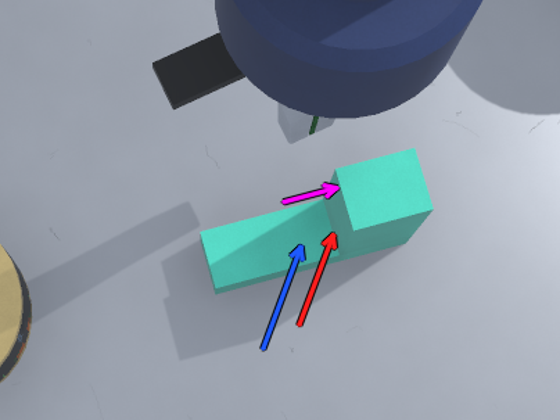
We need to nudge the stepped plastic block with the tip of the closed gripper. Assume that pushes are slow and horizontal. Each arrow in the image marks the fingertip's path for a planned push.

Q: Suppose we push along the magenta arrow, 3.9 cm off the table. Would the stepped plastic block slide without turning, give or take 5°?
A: No
